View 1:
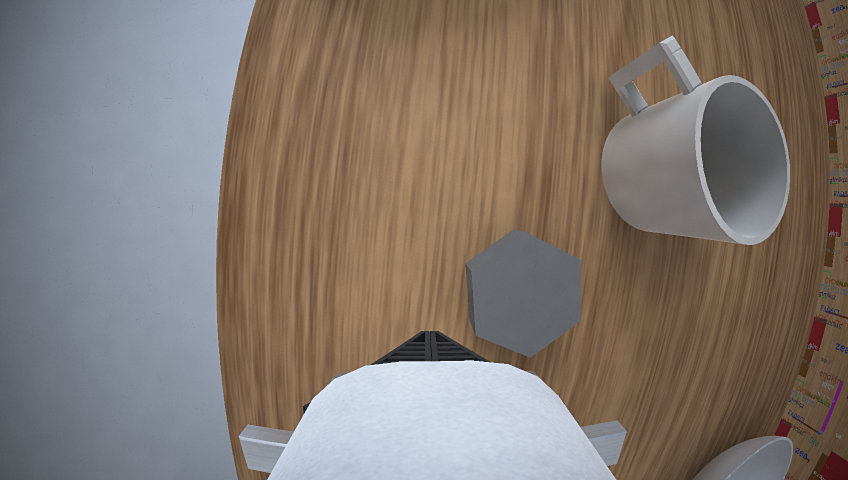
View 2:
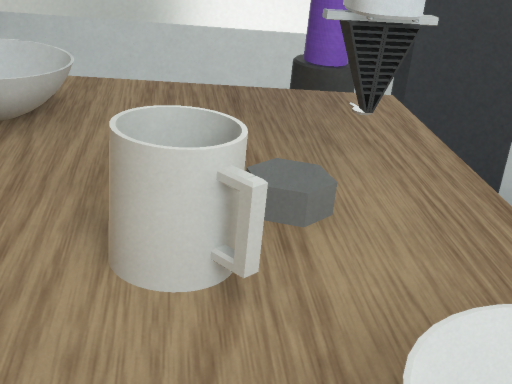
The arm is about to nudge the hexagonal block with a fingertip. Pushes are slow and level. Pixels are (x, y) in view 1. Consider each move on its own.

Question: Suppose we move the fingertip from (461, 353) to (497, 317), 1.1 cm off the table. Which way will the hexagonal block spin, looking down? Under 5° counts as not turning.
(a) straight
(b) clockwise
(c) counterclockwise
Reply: a

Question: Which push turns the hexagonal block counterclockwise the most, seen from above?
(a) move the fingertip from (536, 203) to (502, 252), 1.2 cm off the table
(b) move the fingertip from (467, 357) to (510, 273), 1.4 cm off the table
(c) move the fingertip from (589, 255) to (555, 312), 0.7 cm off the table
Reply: (a)
